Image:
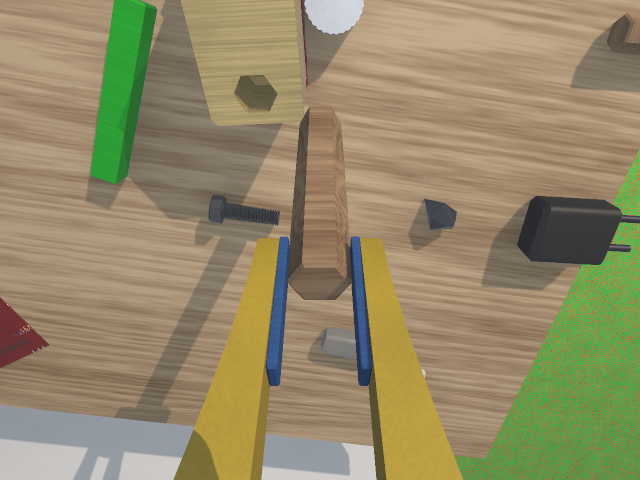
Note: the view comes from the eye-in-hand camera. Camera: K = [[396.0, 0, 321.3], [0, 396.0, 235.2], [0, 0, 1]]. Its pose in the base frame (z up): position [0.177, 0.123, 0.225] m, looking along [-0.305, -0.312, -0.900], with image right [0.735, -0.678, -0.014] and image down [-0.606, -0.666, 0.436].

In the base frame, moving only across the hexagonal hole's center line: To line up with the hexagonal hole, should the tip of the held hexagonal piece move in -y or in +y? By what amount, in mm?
+y, 23.9 mm
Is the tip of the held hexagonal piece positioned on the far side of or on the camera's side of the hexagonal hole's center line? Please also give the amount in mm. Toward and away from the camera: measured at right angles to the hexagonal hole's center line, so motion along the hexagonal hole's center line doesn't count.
far side, 1.8 mm
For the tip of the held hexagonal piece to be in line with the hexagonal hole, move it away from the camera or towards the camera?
towards
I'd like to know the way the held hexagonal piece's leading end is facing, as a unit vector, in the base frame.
[0.19, 0.23, -0.95]
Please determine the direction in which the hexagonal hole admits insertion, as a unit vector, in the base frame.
[0.19, 0.23, -0.95]
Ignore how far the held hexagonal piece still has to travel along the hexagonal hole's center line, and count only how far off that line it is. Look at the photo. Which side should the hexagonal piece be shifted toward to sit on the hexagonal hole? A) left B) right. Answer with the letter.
A
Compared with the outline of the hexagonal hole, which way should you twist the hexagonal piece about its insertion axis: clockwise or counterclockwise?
Twist it counterclockwise.
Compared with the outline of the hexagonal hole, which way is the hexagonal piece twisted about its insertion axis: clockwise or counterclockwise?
It's twisted clockwise.
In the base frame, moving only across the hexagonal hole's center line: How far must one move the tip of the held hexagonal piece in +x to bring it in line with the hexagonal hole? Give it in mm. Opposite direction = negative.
-15.8
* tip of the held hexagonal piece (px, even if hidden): (320, 122)
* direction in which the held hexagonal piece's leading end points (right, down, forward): [0.00, -0.69, 0.73]
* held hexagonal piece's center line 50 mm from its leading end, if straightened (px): (320, 195)
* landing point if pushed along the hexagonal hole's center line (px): (320, 110)
